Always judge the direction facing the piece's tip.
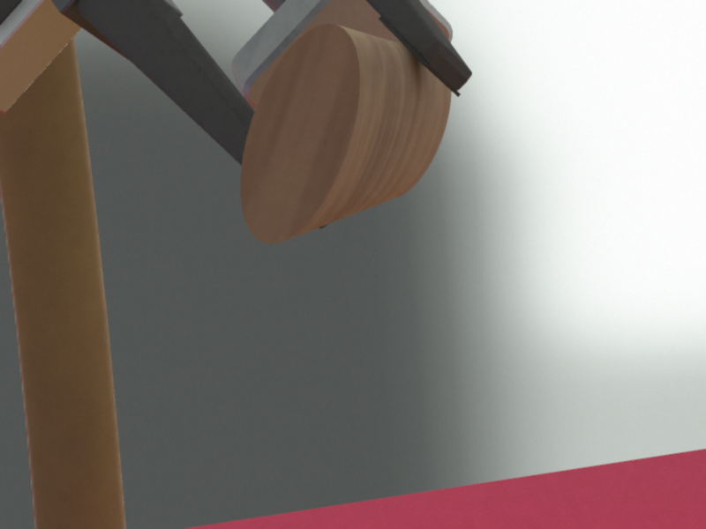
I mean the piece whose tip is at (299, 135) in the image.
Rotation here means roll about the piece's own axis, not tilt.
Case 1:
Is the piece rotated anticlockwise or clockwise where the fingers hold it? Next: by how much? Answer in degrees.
anticlockwise, 25°
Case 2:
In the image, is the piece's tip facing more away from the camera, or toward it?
toward
